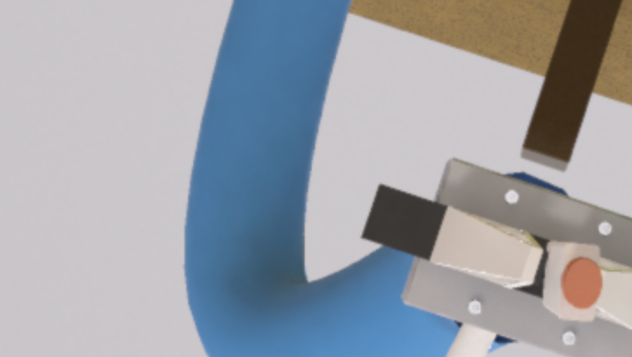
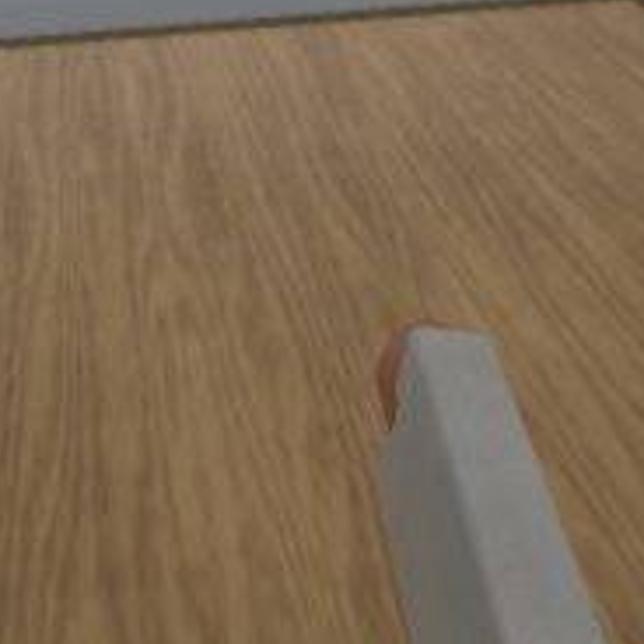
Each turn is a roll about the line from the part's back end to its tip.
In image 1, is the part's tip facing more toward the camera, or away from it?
Toward
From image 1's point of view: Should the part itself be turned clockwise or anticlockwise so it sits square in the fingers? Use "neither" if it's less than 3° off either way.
Clockwise
